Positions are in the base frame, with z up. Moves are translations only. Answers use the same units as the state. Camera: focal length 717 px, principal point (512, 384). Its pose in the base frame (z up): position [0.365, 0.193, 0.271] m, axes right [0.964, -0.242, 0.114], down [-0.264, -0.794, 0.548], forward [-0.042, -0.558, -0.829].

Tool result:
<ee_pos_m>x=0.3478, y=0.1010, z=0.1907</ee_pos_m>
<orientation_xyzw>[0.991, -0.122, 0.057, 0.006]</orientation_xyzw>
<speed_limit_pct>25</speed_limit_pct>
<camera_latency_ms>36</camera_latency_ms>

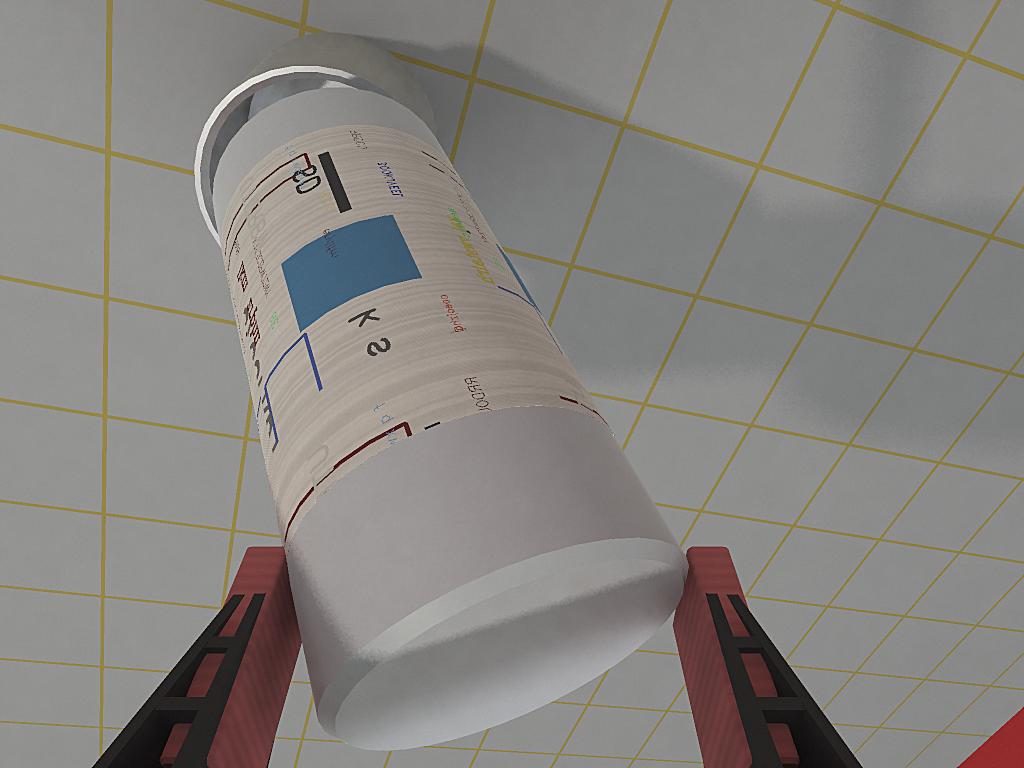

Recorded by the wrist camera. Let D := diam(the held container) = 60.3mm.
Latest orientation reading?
[0.991, -0.122, 0.057, 0.006]
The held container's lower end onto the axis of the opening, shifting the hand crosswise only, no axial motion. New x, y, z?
x=0.3396, y=0.0960, z=0.1907
